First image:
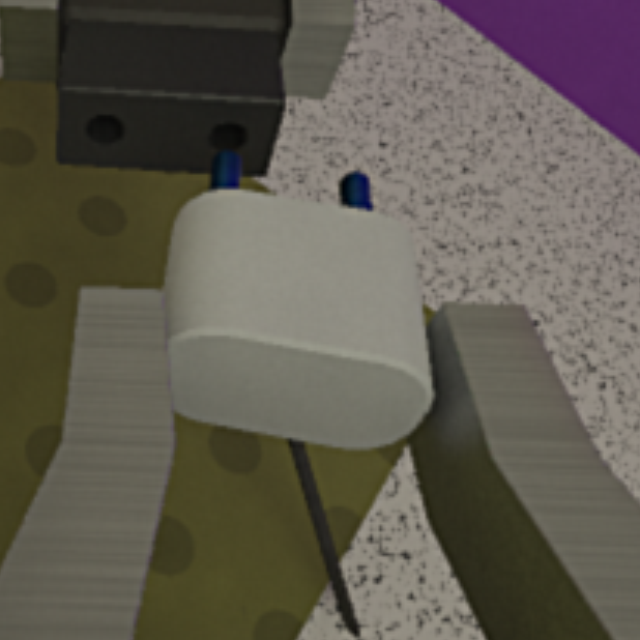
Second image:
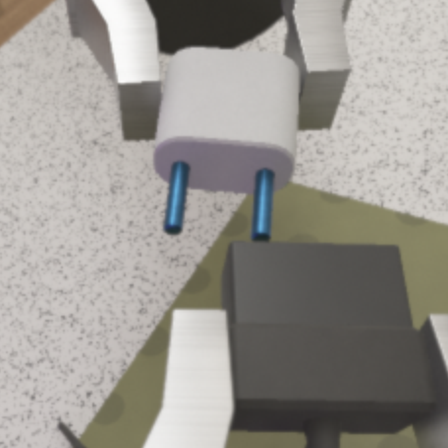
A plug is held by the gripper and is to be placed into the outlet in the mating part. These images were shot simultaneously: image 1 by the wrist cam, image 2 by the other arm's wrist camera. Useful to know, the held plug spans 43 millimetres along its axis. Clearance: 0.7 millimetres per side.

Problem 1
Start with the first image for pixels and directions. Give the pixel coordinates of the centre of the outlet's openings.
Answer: [166, 135]
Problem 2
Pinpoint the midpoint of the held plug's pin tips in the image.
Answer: [290, 171]
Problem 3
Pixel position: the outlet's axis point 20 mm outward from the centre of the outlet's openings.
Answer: [165, 225]
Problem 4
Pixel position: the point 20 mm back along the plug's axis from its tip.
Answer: [288, 260]
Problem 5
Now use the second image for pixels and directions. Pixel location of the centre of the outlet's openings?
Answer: [305, 262]
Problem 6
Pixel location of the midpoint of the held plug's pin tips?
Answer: [216, 235]
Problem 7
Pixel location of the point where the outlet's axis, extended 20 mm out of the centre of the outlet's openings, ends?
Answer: [297, 185]
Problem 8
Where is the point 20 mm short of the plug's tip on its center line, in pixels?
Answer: [223, 159]
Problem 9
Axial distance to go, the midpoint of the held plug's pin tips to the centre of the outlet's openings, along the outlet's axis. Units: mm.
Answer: 6.3 mm
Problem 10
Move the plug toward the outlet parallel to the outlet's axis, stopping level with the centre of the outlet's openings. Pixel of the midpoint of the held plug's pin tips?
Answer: [217, 260]
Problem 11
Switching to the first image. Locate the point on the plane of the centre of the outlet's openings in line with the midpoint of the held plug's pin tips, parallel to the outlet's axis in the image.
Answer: [286, 144]
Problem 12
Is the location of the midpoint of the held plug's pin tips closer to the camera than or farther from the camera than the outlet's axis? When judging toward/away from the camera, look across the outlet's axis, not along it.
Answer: Farther
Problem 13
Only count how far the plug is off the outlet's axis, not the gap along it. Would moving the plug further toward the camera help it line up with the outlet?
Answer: Yes
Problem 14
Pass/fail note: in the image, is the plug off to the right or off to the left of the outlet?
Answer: Off to the right
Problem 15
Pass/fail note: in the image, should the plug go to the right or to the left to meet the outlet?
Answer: To the left
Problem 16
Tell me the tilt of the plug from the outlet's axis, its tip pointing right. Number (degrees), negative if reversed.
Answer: 5.1
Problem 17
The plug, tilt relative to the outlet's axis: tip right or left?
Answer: Right
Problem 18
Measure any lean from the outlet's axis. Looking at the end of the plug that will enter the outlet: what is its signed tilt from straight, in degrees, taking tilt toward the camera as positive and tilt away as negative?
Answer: -4.7°
